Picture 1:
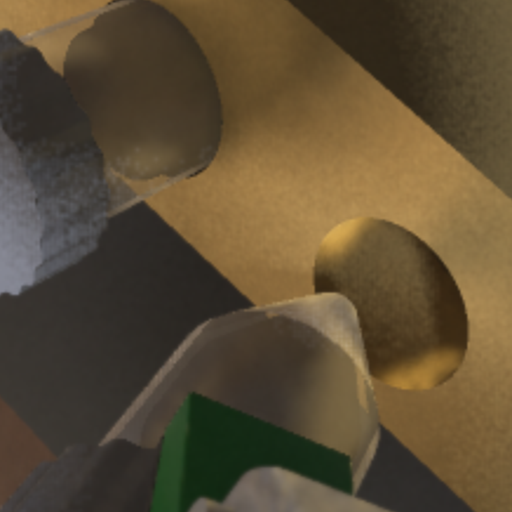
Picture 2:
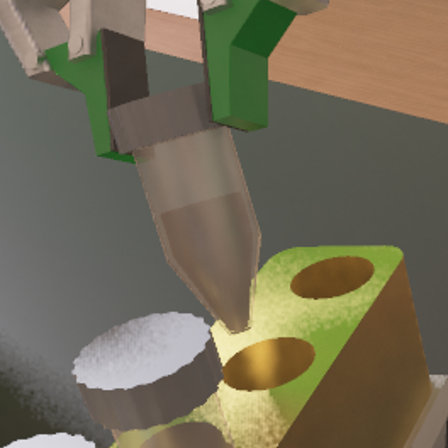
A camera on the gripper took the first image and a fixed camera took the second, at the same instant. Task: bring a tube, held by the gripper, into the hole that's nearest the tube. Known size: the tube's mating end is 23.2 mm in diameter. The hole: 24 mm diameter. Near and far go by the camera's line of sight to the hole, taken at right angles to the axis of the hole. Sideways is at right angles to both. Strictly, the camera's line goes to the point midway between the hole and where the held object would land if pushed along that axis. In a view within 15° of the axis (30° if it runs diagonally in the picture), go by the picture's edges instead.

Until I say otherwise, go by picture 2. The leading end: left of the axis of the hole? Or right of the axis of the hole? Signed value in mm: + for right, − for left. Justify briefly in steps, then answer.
Leading end at (239, 331), hole at (268, 363)
Gap along the axis ≈ 10.8 mm
Pushed straight in, it lands at (251, 368)
Its miss has a component of 17.5 px left
Scale that way ≈ 4.06 px/mm
Offset = 17.5 / 4.06 = 4.3 mm
So: -4.3
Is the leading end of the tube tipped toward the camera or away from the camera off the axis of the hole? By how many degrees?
toward, 20 degrees
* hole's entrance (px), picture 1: (388, 306)
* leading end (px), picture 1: (333, 313)
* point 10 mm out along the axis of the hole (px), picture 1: (341, 342)
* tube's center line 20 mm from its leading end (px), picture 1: (276, 404)
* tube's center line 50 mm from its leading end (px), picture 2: (177, 128)
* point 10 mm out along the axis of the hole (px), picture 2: (258, 329)
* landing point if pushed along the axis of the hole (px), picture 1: (386, 276)
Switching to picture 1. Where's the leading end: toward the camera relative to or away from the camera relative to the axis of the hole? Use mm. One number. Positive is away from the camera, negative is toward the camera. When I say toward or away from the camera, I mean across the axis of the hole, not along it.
-2.9
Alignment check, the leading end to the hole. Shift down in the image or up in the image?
down
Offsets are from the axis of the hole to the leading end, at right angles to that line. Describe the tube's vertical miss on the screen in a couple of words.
Too far up
